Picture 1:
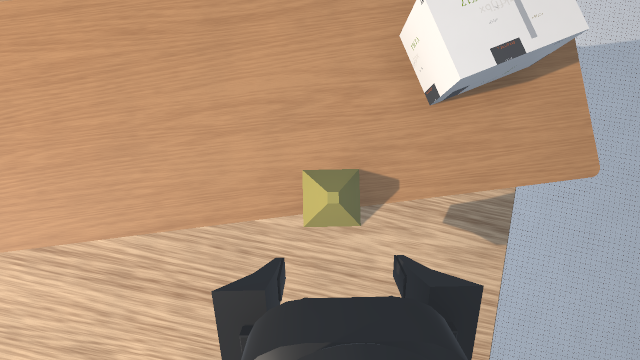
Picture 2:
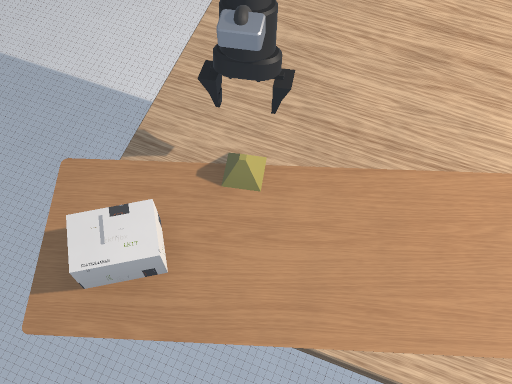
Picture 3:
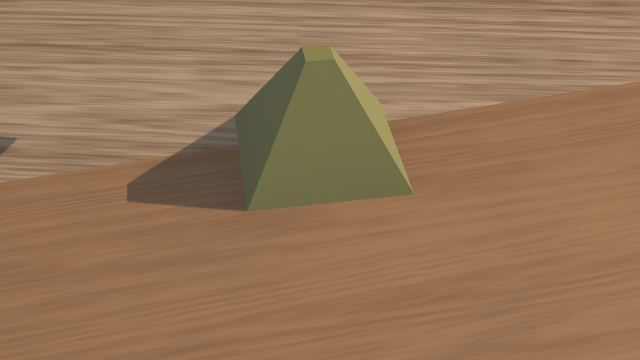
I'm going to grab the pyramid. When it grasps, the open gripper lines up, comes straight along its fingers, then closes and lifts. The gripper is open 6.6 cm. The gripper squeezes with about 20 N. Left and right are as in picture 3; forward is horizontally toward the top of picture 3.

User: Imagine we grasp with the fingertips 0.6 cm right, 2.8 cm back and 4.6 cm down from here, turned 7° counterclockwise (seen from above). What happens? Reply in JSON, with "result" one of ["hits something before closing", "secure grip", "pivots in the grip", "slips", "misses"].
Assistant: {"result": "misses"}
